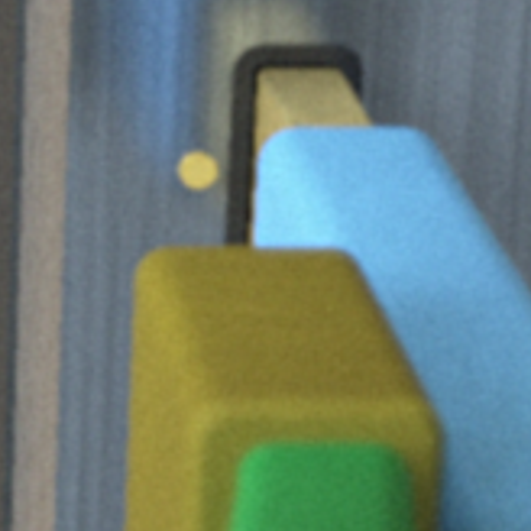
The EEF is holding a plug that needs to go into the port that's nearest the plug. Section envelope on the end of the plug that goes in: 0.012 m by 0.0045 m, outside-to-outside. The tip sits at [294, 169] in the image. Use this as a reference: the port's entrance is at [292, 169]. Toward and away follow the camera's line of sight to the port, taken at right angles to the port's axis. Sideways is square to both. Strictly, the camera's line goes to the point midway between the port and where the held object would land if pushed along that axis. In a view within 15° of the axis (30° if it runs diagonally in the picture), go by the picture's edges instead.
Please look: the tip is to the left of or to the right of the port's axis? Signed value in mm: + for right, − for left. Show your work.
Tip at [294, 169], port at [292, 169]
Gap along the axis ≈ 0.2 mm
Pushed straight in, it lands at [293, 168]
Its miss has a component of 1.2 px right
Scale that way ≈ 18.14 px/mm
Offset = 1.2 / 18.14 = 0.1 mm
Final answer: 0.1
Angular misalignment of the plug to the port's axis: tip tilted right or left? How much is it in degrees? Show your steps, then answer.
Tip at [294, 169]
30 mm back along its center line: [427, 430]
If it were straight, that would be at [426, 430]
The difference has a component of 0.0 px left
At about 22.44 px/mm, that's 0.0 / 22.44 = 0.0 mm
Its tail end leans asin(0.0 / 30) = 0° that way
Final answer: 0°
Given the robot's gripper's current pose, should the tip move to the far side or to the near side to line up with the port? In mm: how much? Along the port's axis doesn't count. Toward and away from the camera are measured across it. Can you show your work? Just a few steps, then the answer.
Tip at [294, 169], port at [292, 169]
Gap along the axis ≈ 0.2 mm
Pushed straight in, it lands at [293, 168]
Its miss has a component of 0.2 px to the near side
Scale that way ≈ 16.69 px/mm
Offset = 0.2 / 16.69 = 0.0 mm
Final answer: 0.0 mm
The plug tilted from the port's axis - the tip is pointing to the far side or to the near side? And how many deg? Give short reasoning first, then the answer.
If it were straight, the plug would be seen about 25° from end-on
It's seen about 25° from end-on
Its tail end leans 25 - 25 = 0°
Final answer: 0°
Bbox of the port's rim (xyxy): [242, 63, 343, 272]
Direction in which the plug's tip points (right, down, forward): [0.00, -0.25, 0.97]
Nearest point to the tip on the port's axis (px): [293, 170]
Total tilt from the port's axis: 0°
